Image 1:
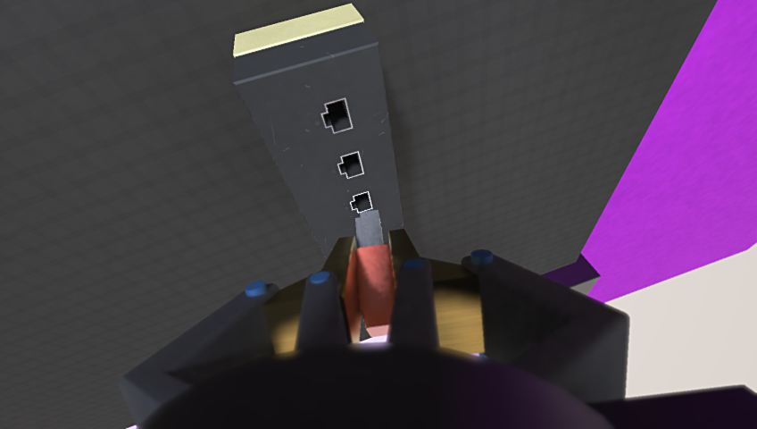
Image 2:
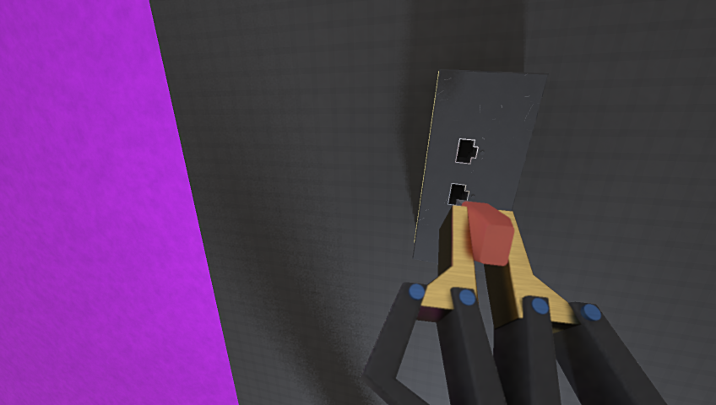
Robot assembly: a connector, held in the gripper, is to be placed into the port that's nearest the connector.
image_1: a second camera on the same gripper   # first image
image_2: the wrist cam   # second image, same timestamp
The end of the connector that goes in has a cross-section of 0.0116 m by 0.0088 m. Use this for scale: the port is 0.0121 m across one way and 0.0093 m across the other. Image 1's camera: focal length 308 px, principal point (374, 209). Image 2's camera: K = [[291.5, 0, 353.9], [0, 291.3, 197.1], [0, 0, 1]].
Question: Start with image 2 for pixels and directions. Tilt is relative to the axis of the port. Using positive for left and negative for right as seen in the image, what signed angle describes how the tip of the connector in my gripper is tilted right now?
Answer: 13°

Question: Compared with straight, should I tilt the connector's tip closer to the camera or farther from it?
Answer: Closer to the camera.

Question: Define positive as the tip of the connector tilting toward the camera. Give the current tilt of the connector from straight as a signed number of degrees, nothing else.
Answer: -4

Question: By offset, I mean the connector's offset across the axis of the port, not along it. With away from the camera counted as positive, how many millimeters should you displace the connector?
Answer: 1.7 mm

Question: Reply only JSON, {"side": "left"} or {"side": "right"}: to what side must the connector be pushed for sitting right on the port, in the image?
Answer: {"side": "left"}
